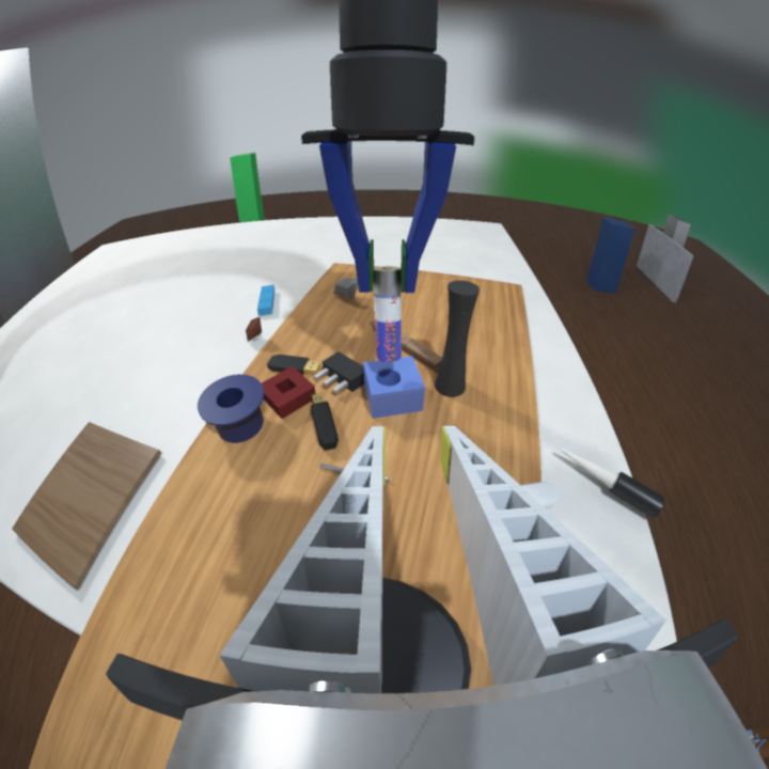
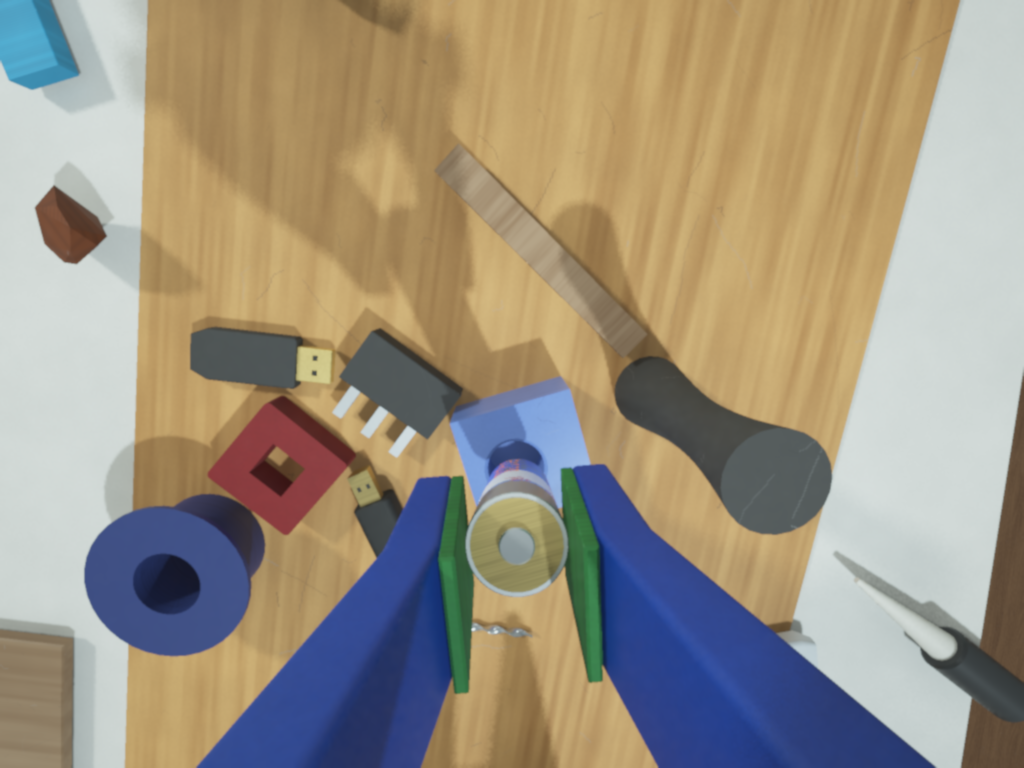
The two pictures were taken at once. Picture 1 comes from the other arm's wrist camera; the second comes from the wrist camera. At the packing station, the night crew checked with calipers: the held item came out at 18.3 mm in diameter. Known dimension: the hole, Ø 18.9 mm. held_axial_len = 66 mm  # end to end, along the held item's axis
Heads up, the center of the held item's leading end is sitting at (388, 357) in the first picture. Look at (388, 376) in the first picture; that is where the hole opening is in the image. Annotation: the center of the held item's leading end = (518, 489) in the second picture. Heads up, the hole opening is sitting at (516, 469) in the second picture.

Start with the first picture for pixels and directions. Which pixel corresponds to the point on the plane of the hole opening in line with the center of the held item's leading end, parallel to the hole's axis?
(388, 376)

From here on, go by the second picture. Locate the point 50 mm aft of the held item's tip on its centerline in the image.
(517, 526)

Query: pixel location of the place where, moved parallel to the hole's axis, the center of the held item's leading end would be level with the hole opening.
(516, 468)

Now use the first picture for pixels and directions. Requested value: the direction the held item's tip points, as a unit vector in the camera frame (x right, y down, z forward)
[0.02, 0.87, 0.48]

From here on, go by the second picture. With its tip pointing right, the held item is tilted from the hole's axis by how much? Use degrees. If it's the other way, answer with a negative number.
1

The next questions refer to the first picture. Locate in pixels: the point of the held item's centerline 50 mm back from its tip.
(387, 289)

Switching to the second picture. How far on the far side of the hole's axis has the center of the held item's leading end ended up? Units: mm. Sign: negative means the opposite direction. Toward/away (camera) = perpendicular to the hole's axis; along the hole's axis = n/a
-0.2

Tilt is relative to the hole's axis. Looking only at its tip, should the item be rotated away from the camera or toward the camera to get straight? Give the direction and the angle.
Toward the camera, 13°

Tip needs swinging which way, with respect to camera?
Toward the camera.

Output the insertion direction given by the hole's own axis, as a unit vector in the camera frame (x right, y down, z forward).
[-0.02, -0.18, 0.98]

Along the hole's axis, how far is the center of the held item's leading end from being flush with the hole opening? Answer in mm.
18.6 mm
